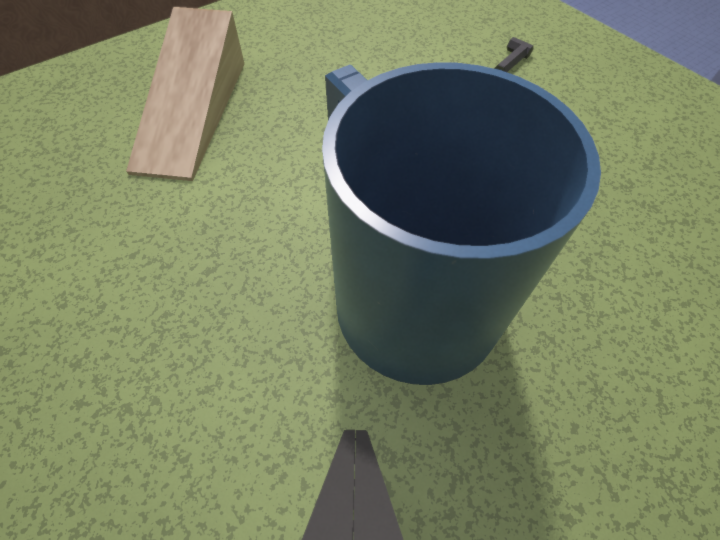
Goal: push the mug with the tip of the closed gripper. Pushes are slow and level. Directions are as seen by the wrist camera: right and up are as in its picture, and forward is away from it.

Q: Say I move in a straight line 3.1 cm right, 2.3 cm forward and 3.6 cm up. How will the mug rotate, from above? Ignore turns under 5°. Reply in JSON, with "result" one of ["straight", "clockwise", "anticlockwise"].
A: {"result": "anticlockwise"}
